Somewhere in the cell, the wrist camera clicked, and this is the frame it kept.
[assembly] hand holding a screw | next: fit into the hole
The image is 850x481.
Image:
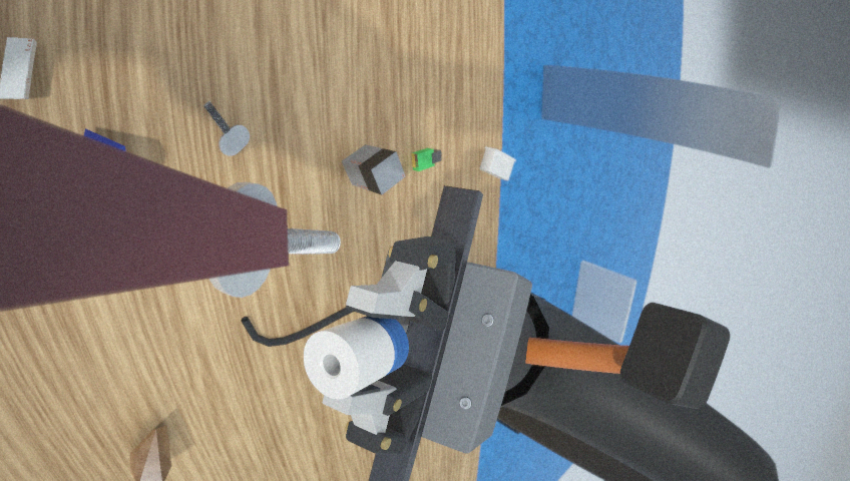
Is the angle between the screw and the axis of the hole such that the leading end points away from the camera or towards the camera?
away

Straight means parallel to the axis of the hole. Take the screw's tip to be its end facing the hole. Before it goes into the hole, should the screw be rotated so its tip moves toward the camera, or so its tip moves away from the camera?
It should be rotated so its tip moves toward the camera.

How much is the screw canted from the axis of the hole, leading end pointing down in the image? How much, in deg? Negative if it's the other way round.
3

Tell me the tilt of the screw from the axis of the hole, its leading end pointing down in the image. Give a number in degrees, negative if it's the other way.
3

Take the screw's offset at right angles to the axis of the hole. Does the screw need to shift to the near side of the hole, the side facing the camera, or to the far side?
far

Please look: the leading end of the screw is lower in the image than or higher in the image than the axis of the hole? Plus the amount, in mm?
32 mm higher
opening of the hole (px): (329, 365)
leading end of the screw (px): (331, 242)
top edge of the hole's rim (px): (326, 354)
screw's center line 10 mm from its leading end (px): (308, 241)
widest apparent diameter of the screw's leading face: 22 px
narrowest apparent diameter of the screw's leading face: 18 px
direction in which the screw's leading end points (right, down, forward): [0.38, 0.02, 0.93]

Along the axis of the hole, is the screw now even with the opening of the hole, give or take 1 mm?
yes
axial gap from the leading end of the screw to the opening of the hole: 0 mm
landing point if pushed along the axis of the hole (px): (332, 242)
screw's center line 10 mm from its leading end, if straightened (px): (306, 244)
